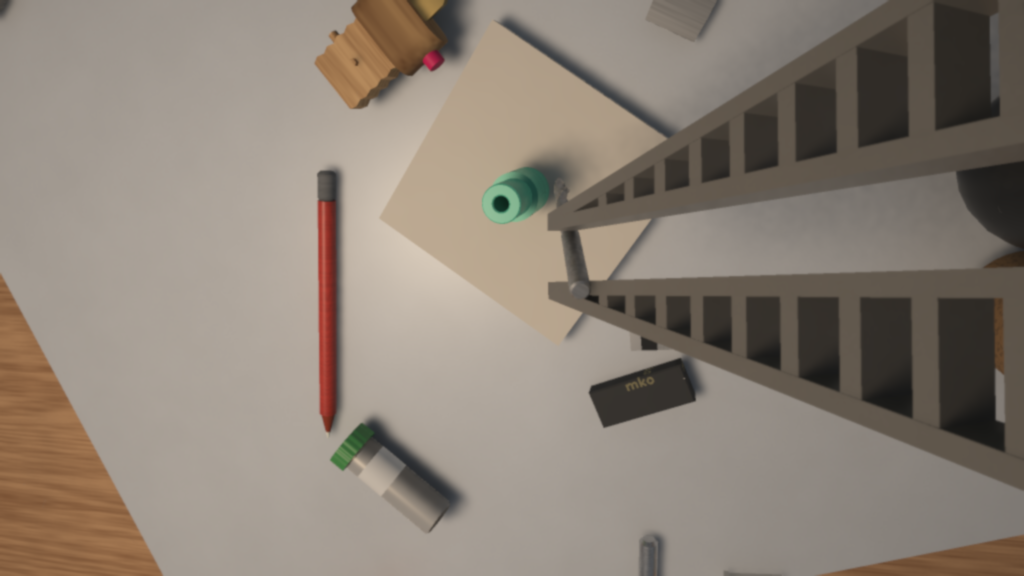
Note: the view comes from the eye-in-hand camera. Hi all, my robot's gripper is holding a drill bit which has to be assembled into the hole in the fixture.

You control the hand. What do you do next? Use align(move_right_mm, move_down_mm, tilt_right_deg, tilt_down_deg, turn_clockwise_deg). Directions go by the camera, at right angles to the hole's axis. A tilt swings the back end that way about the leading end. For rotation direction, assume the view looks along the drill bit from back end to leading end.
align(-18.9, 6.6, -14, -16, 0)

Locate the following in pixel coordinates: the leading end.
(560,184)

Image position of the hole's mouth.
(500,204)

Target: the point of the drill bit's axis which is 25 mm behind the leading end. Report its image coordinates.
(567,219)

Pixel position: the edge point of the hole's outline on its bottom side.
(500,212)

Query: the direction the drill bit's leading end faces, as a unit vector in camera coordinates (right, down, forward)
[-0.01, -0.50, 0.87]

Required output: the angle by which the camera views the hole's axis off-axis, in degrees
17°

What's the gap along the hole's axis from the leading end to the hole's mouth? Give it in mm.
1.0 mm

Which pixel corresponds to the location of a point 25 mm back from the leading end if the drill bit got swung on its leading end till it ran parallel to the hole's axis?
(544,194)

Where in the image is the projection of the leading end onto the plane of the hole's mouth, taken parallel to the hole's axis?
(561,184)
